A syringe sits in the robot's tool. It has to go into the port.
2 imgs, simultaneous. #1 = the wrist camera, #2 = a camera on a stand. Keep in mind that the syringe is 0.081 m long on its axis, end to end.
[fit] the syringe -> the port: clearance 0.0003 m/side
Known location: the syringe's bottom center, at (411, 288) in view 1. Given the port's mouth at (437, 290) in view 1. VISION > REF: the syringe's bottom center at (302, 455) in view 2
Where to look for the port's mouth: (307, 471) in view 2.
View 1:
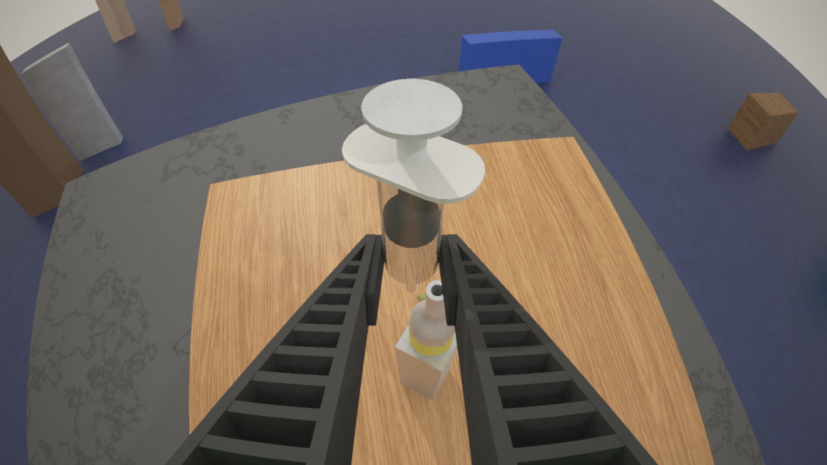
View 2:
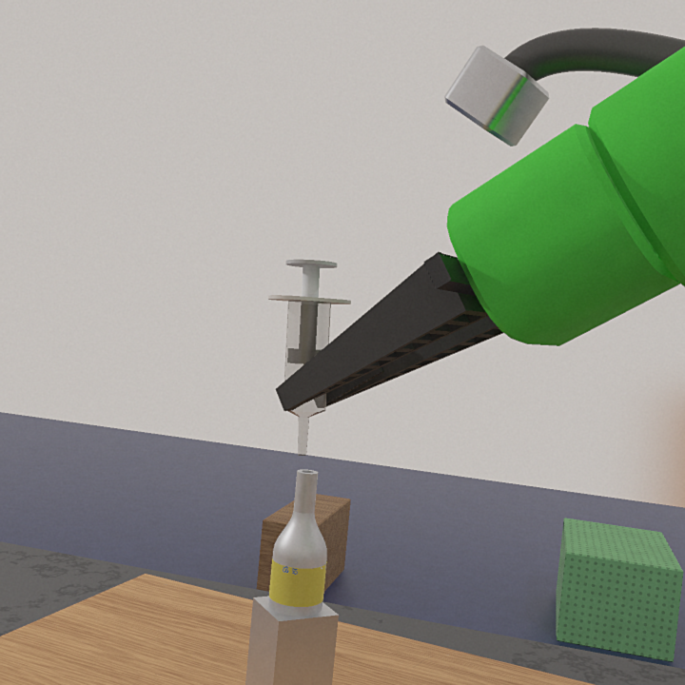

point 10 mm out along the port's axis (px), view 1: (439, 279)
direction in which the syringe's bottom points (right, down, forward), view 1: [0.00, 0.58, 0.81]
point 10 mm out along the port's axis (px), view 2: (309, 448)
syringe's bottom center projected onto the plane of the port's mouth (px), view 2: (300, 476)
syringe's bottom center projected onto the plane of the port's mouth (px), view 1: (411, 298)
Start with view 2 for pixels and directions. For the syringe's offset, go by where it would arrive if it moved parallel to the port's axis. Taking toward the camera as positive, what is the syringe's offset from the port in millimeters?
10.5 mm
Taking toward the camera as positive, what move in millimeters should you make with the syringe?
-10.5 mm
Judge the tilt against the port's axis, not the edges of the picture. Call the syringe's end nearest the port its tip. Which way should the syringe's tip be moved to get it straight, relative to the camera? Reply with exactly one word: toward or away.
away
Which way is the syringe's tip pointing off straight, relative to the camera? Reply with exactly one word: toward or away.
toward
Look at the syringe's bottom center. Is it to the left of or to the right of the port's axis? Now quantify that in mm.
3.0 mm left
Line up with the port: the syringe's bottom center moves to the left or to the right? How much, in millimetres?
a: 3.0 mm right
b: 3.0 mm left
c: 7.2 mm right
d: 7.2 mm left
a
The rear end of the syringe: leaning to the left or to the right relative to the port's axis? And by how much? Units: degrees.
2.4° left
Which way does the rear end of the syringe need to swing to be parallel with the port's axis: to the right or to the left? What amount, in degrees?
2.4° right
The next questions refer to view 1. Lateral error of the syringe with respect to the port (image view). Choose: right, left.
Left
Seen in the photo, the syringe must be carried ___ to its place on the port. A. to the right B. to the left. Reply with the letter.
A
